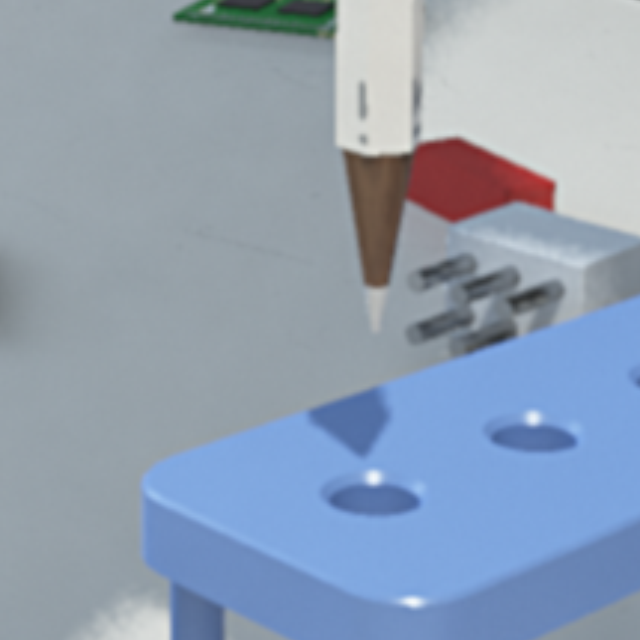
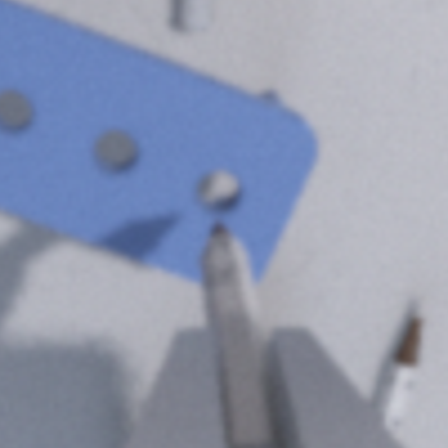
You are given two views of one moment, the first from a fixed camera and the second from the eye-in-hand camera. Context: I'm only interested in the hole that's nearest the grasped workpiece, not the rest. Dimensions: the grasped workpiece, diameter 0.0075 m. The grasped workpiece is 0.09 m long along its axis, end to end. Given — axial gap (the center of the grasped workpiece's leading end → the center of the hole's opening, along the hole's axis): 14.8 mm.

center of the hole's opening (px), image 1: (375, 493)
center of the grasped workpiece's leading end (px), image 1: (375, 330)
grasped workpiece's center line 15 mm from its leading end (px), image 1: (378, 163)
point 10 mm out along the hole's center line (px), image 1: (377, 386)
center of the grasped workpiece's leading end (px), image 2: (217, 220)
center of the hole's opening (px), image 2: (218, 193)
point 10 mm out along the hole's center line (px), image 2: (220, 208)
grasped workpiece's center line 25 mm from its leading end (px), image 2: (225, 273)
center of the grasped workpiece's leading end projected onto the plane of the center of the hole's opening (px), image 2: (213, 196)
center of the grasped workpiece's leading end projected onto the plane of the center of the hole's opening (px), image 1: (371, 488)
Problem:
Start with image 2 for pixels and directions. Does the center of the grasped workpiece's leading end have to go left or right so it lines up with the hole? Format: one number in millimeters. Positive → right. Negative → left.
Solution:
0.9
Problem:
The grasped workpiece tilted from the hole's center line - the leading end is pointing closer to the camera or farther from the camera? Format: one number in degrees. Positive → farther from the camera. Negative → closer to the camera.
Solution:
0
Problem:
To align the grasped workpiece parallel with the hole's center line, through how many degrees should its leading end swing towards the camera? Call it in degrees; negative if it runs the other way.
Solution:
0
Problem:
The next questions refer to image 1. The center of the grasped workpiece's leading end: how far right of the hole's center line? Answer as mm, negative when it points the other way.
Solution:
-0.3
